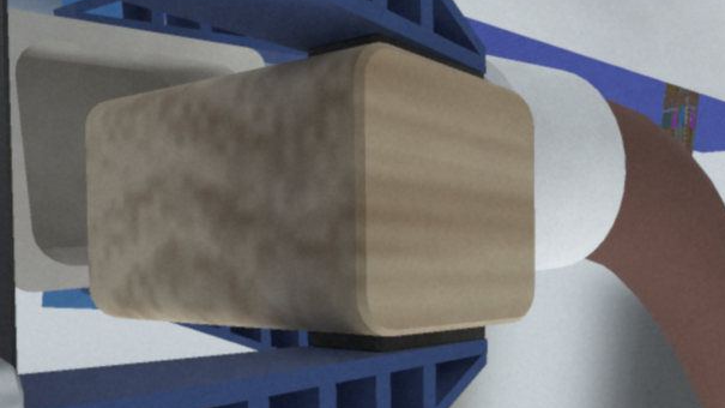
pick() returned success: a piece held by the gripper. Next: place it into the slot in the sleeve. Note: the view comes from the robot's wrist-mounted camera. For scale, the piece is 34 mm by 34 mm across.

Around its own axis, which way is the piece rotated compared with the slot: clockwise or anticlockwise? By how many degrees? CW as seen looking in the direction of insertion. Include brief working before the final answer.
Across its leading end, its midline runs from (196, 120) to (199, 309)
Matched to the slot, that would run from (186, 119) to (208, 308)
So it's rolled about 6° clockwise
Answer: Clockwise, 6°
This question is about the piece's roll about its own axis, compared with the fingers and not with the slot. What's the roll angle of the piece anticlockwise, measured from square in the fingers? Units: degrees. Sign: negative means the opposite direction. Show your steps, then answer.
Across its leading end, its midline runs from (196, 120) to (199, 309)
Square in the fingers, that would run from (196, 120) to (199, 309)
So it's rolled about 0°
Answer: 0
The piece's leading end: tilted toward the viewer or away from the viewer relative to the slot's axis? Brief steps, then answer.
Leading end at (197, 215)
50 mm back along its center line: (411, 202)
If it were straight, that would be at (383, 239)
The difference has a component of 28.2 px away from the viewer
At about 6.03 px/mm, that's 28.2 / 6.03 = 4.7 mm
Its tail end leans asin(4.7 / 50) = 5° that way, so its leading end points toward the viewer
Answer: Toward
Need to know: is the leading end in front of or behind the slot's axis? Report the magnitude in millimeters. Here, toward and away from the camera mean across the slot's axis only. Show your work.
Leading end at (197, 215), slot at (151, 158)
Gap along the axis ≈ 12.7 mm
Pushed straight in, it lands at (163, 211)
Its miss has a component of 12.8 px away from the viewer
Scale that way ≈ 6.12 px/mm
Offset = 12.8 / 6.12 = 2.1 mm
Answer: Behind, 2.1 mm
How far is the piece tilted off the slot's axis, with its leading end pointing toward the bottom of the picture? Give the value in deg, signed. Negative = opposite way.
+6
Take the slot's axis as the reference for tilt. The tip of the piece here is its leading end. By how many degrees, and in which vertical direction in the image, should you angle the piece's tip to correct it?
6° up
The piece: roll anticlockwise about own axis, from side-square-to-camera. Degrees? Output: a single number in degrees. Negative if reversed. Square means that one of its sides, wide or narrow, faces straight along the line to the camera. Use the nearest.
-7
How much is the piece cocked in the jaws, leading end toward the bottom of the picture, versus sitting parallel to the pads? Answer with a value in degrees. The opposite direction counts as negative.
0
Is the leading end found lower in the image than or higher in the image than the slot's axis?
Lower
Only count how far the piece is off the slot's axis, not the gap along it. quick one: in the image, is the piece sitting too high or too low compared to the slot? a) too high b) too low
b
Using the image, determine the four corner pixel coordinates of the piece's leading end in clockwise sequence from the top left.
(88, 100), (281, 136), (283, 305), (93, 315)
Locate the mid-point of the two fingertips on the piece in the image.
(453, 208)
